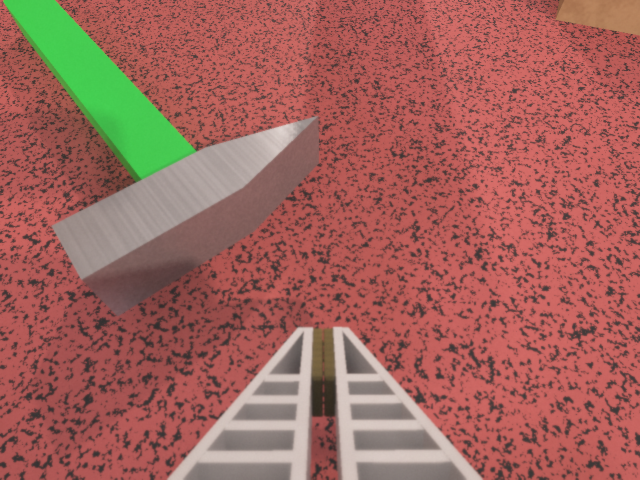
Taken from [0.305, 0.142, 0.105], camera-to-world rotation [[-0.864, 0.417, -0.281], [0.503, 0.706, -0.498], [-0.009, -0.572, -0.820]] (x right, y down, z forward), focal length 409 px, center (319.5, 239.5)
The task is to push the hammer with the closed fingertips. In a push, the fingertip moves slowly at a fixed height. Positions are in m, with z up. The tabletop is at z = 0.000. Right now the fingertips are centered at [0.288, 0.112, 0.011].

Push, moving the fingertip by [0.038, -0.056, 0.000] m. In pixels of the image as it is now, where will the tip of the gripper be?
[105, 243]

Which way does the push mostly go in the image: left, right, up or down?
left

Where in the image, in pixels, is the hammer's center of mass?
[178, 193]

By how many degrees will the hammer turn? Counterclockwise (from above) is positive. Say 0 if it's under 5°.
-26

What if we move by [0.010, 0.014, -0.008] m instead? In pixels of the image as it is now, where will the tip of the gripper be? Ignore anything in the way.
[315, 427]

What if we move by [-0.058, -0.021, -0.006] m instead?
[447, 205]

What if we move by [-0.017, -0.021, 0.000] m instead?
[335, 250]
